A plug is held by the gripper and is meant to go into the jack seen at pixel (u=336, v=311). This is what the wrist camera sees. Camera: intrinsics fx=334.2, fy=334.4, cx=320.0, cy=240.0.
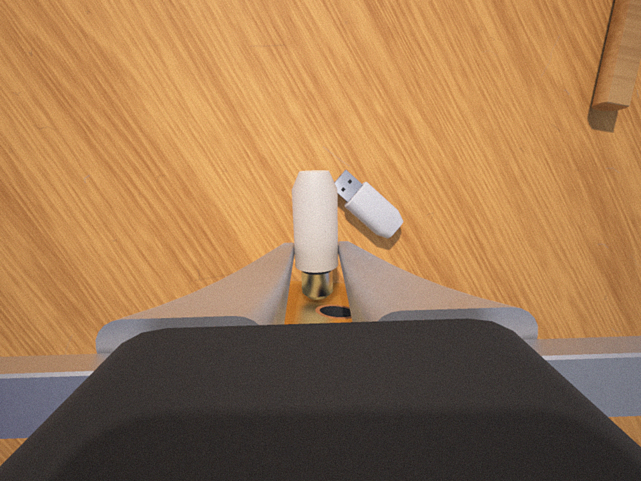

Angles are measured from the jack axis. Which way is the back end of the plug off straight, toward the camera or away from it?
Toward the camera, by 9°.

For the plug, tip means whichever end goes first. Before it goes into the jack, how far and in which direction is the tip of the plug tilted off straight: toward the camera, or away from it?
9° away from the camera

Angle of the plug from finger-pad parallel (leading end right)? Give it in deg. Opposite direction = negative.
0

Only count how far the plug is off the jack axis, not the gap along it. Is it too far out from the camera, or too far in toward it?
Too far out from the camera, 13.1 mm.

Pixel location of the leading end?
[317, 294]

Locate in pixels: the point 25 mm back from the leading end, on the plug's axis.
[316, 239]

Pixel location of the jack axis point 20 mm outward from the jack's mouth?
[340, 262]

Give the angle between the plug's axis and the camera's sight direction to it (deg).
65

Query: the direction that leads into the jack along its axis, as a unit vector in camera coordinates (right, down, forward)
[-0.07, 0.99, 0.12]

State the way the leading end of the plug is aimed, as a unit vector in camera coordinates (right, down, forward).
[0.02, 0.96, 0.27]

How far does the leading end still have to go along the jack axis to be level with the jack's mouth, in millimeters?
2.4 mm

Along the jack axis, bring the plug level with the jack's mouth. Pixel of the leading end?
[317, 300]

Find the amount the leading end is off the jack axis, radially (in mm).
15.6
